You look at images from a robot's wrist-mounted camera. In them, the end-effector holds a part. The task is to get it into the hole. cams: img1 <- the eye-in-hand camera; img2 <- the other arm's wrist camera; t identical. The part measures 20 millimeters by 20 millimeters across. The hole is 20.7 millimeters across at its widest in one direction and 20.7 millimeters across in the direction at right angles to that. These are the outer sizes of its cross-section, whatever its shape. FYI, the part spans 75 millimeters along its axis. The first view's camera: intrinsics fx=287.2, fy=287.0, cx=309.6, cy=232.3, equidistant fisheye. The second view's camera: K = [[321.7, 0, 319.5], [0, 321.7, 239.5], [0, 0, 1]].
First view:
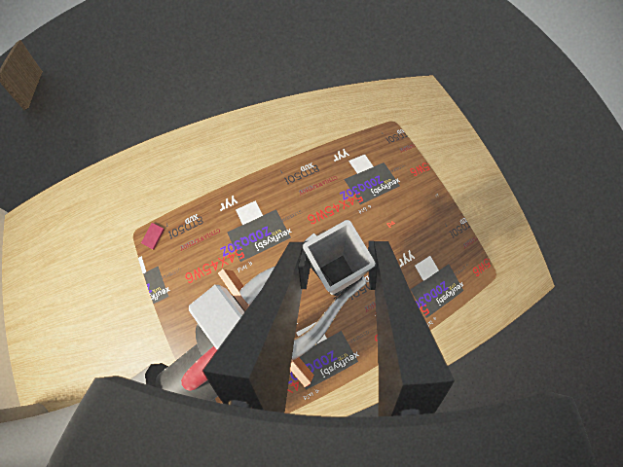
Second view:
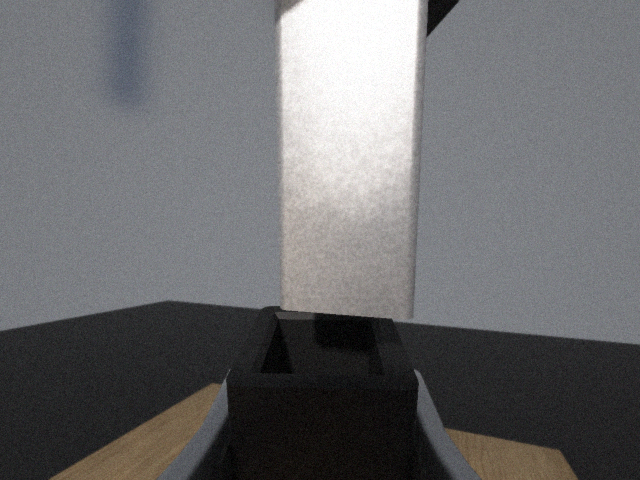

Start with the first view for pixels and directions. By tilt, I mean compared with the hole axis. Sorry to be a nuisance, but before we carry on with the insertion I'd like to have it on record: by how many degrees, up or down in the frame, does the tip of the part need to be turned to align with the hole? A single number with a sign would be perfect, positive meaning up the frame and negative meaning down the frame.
+2°
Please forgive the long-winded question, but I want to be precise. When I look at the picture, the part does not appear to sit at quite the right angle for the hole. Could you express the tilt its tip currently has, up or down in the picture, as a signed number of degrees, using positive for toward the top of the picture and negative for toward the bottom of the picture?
-2°
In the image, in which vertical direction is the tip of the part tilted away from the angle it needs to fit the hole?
Down
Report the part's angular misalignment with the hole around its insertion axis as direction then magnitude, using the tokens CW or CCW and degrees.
CW 10
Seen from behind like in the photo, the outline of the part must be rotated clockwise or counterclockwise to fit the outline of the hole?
counterclockwise
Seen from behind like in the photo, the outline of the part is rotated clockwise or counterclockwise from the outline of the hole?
clockwise
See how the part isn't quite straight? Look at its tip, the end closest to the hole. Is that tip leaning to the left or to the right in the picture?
Left
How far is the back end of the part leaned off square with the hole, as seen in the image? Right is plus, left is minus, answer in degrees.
2°
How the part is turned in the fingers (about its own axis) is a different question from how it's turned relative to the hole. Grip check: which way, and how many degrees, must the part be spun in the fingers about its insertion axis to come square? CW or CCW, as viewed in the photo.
CW 30°
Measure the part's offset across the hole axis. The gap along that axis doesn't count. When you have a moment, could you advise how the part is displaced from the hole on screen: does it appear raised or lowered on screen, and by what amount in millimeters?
Lowered, 6.0 mm
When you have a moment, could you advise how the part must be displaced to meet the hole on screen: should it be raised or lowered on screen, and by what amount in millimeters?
Raised, 6.0 mm
